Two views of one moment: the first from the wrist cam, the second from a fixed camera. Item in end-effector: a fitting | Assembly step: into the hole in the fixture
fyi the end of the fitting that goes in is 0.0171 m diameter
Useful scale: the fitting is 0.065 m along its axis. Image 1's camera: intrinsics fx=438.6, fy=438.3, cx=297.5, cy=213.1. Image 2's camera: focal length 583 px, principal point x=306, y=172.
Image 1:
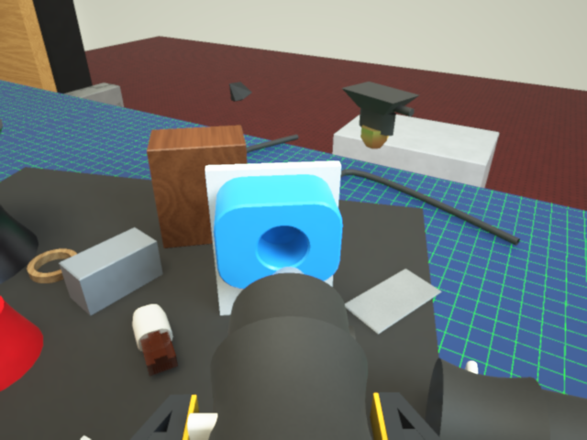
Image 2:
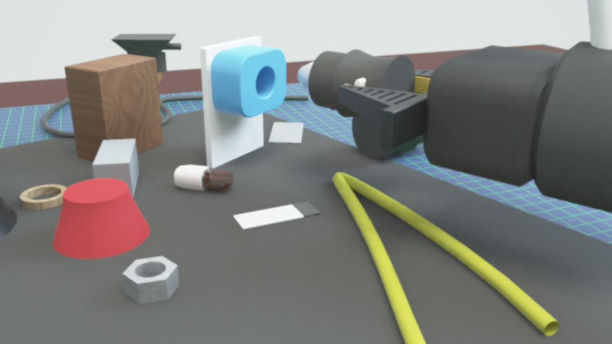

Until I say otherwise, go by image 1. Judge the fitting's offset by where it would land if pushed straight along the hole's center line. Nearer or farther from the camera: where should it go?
farther
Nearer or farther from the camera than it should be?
nearer
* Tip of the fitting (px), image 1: x=288, y=279
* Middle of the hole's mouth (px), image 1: x=282, y=248
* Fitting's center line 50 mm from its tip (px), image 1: x=289, y=428
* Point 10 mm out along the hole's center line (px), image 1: x=285, y=264
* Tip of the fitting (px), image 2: x=303, y=75
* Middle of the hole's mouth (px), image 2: x=265, y=82
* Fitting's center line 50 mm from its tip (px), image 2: x=373, y=87
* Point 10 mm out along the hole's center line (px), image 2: x=278, y=84
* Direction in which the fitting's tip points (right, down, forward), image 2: [-0.78, -0.24, 0.58]
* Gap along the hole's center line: 2.85 cm
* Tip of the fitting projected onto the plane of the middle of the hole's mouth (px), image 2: x=265, y=69
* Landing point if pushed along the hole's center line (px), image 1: x=281, y=229
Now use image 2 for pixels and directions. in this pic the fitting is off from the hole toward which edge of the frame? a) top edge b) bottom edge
a
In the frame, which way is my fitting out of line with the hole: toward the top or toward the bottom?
top
